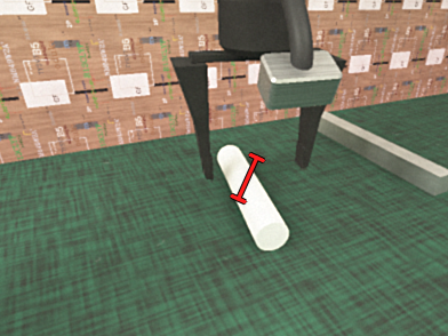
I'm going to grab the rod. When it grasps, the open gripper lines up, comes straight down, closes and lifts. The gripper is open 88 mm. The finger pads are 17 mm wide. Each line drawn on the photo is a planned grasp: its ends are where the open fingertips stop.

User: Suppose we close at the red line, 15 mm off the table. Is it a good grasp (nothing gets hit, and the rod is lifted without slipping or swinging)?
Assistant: No
